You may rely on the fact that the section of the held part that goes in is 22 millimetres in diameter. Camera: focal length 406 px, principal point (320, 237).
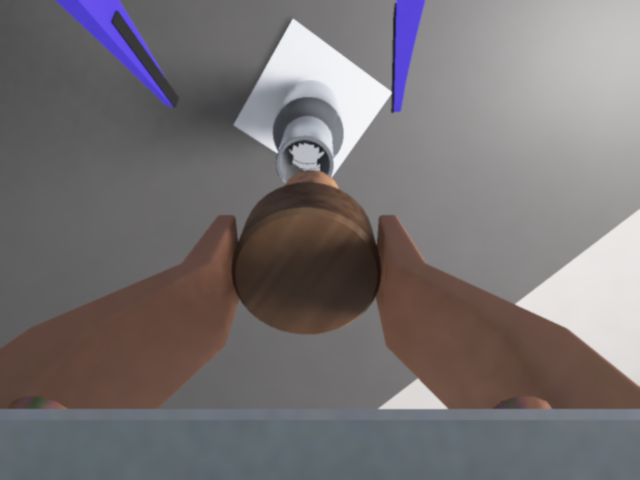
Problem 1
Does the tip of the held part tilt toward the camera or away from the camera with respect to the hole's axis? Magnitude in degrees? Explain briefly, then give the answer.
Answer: If it were straight, the held part would be seen about 22° from end-on
It's seen about 22° from end-on
Its back end leans 22 - 22 = 0°
Answer: 0 deg

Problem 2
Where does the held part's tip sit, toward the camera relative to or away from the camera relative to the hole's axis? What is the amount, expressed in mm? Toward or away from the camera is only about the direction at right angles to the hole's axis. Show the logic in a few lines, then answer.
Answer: Tip at (310, 197), hole at (304, 165)
Gap along the axis ≈ 63.0 mm
Pushed straight in, it lands at (313, 144)
Its miss has a component of 21.7 px toward the camera
Scale that way ≈ 2.21 px/mm
Offset = 21.7 / 2.21 = 9.8 mm
Answer: Toward, 9.8 mm
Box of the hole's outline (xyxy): [279, 140, 329, 188]
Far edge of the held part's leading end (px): (308, 223)
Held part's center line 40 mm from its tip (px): (307, 267)
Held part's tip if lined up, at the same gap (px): (297, 226)
